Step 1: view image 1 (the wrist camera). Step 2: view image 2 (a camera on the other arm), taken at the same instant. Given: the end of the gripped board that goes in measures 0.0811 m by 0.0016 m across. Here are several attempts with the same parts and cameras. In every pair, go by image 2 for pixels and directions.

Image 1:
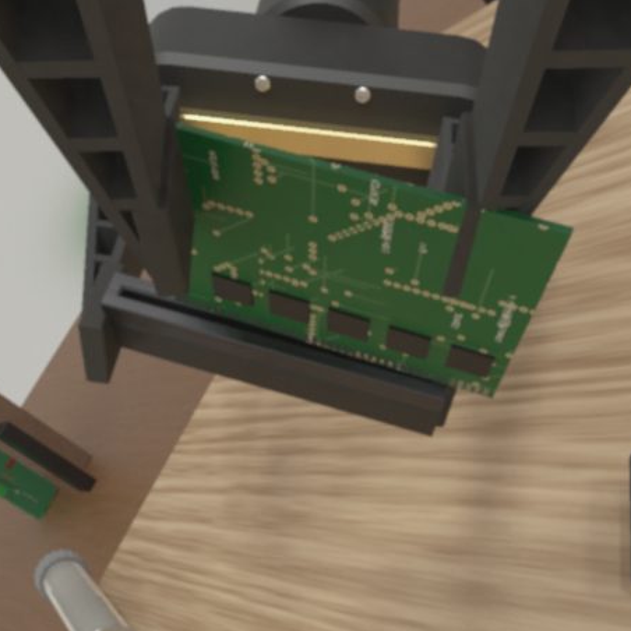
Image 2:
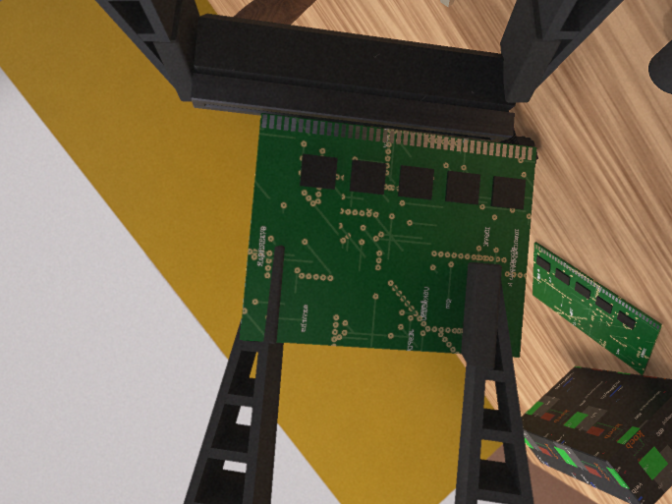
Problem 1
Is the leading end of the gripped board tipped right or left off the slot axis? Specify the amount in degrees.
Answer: 0 degrees
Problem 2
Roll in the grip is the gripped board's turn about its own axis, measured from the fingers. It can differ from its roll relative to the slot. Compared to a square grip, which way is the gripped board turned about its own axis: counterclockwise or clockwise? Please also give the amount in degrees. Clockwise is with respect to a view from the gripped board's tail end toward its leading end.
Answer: clockwise, 19 degrees
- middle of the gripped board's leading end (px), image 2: (403, 131)
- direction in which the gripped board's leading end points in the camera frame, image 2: [0.09, -1.00, 0.03]

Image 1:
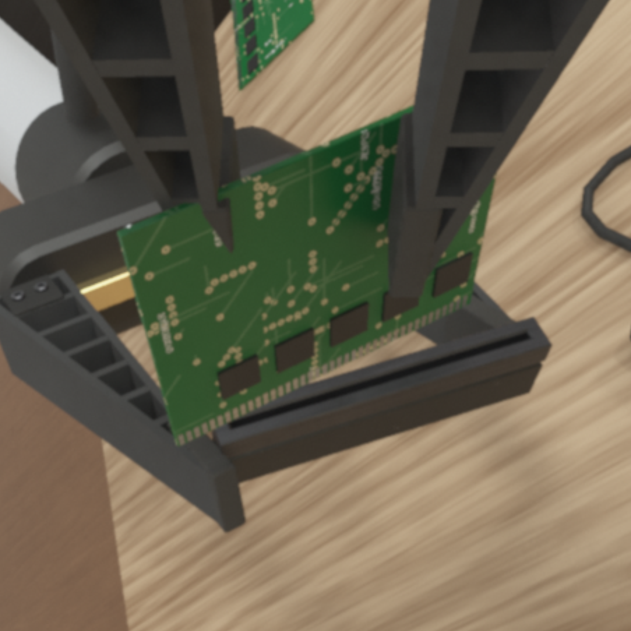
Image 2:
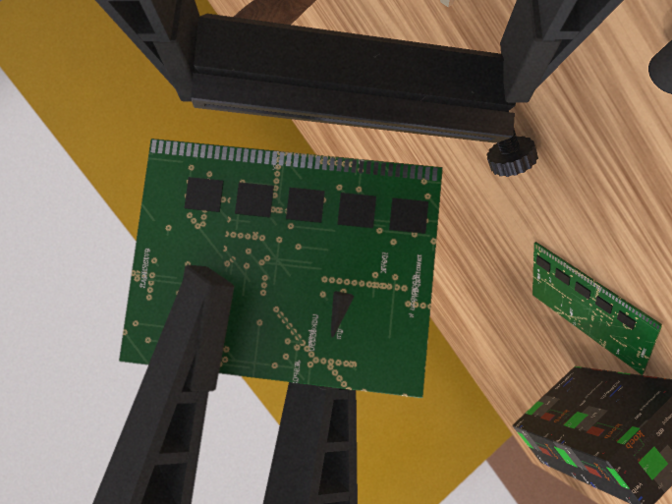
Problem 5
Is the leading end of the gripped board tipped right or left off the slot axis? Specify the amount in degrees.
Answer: right, 1 degree
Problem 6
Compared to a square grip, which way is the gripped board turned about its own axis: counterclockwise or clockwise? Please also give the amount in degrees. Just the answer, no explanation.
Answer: counterclockwise, 32 degrees
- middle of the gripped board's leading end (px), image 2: (295, 153)
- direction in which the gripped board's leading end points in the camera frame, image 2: [0.11, -0.99, 0.11]

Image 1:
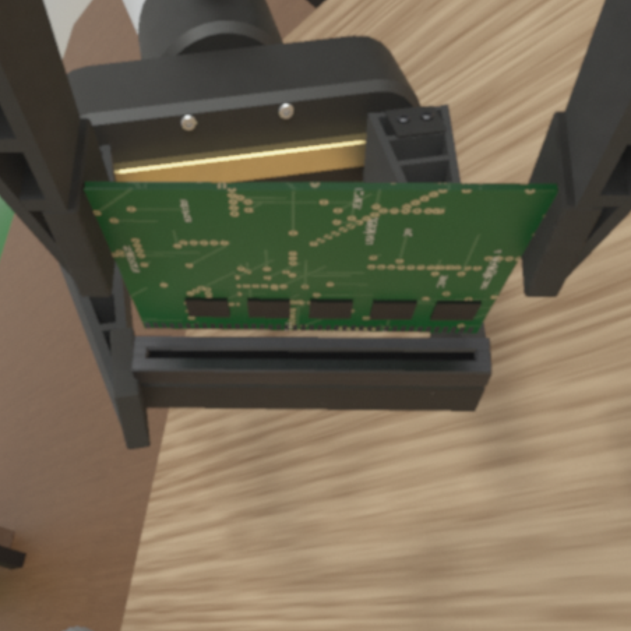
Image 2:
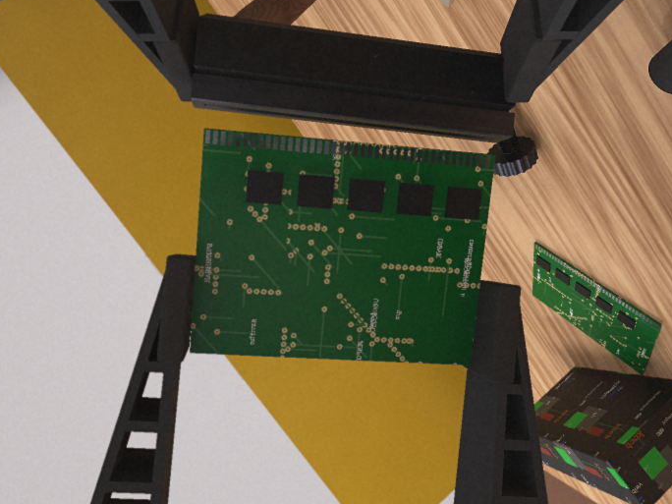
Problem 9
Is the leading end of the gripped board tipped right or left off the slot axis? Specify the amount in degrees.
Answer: 0 degrees
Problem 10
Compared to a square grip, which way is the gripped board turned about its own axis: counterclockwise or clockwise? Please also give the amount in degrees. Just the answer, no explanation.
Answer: 0 degrees
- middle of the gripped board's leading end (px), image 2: (353, 141)
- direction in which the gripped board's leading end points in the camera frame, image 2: [0.08, -0.99, -0.11]

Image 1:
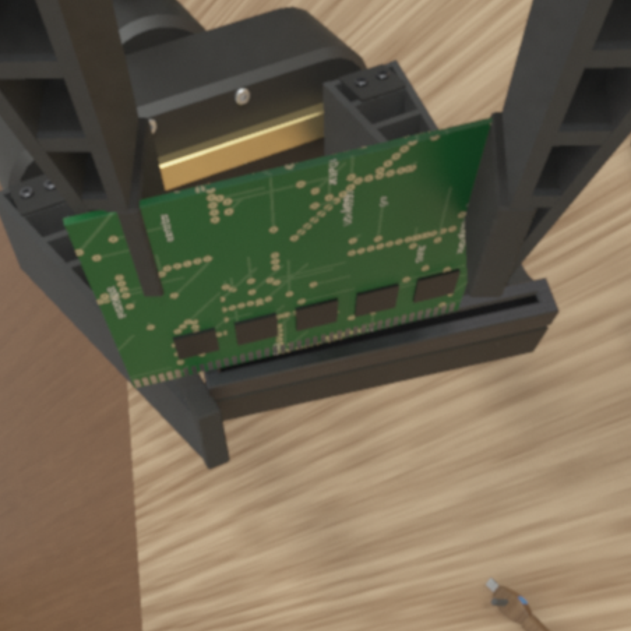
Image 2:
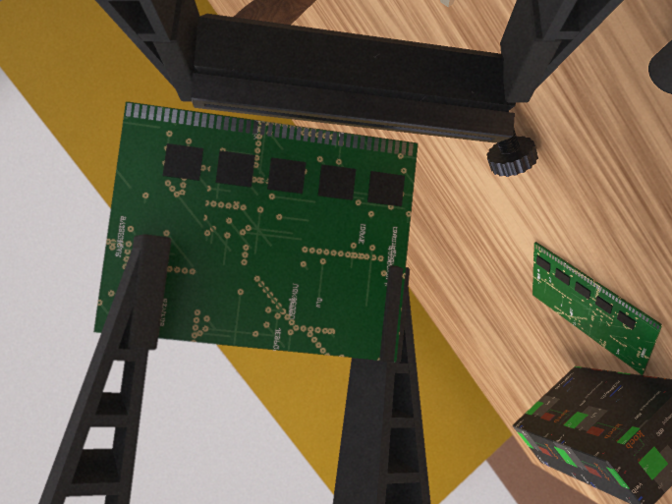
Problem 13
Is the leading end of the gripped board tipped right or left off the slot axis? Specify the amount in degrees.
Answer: right, 1 degree
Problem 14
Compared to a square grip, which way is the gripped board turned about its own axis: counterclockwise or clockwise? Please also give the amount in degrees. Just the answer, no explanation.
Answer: counterclockwise, 16 degrees
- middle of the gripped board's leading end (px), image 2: (276, 123)
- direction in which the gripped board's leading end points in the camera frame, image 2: [0.11, -0.99, 0.07]
